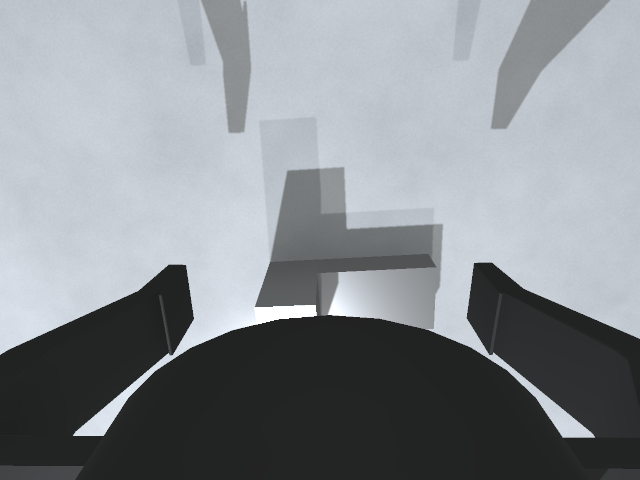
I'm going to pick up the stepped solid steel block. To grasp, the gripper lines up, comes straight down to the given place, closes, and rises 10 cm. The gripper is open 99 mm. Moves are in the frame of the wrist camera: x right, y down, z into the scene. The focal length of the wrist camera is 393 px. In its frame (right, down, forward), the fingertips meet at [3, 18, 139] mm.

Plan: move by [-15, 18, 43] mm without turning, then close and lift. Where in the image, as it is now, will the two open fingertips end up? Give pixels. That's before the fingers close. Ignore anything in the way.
[189, 318] and [401, 317]

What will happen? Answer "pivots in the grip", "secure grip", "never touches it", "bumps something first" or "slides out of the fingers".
secure grip

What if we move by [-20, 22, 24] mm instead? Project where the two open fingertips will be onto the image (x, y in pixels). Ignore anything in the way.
[161, 337] and [399, 337]

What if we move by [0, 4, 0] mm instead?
[190, 304] and [469, 303]

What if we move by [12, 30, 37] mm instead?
[244, 347] and [465, 346]

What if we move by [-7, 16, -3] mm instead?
[166, 338] and [451, 338]
